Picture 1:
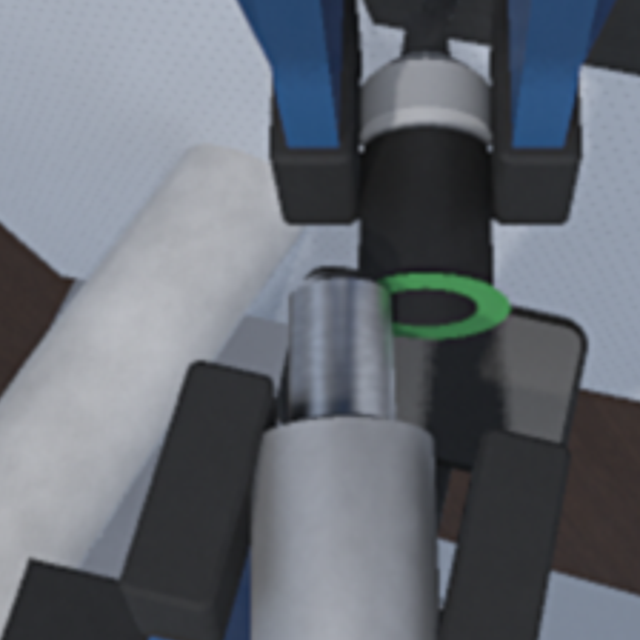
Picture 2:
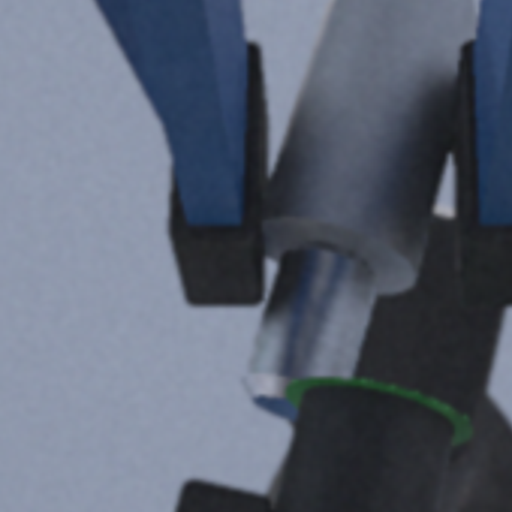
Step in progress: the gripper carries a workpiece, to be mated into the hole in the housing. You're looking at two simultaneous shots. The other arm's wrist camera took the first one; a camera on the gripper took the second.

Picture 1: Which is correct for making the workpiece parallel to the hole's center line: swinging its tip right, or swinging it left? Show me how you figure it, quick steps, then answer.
Tip at [339, 284]
20 mm back along its center line: [344, 519]
If it were straight, that would be at [332, 520]
The difference has a component of 12.1 px right
At about 12.72 px/mm, that's 12.1 / 12.72 = 1.0 mm
Its tail end leans asin(1.0 / 20) = 3° that way, so its tip points left
So: Right

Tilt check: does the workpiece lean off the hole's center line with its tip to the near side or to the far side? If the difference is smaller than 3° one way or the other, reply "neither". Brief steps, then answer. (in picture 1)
If it were straight, the workpiece would be seen about 67° from end-on
It's seen about 67° from end-on
Its tail end leans 67 - 67 = 0°
So: neither

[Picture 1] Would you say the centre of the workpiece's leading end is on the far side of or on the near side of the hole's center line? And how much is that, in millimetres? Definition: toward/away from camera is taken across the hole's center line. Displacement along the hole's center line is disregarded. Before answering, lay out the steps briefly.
Tip at [339, 284], hole at [425, 307]
Gap along the axis ≈ 0.5 mm
Pushed straight in, it lands at [339, 279]
Its miss has a component of 27.4 px to the near side
Scale that way ≈ 4.42 px/mm
Offset = 27.4 / 4.42 = 6.2 mm
So: Near side, 6.2 mm
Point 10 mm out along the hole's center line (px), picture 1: [425, 416]
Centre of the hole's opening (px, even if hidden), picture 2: [378, 413]
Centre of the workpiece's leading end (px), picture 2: [287, 409]
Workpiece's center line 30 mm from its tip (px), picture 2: [381, 97]
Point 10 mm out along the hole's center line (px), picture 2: [404, 296]
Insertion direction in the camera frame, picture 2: [-0.22, 0.89, -0.40]
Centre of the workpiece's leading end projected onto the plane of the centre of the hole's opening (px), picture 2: [285, 415]

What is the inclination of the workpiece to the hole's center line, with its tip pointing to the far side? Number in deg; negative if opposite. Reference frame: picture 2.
0
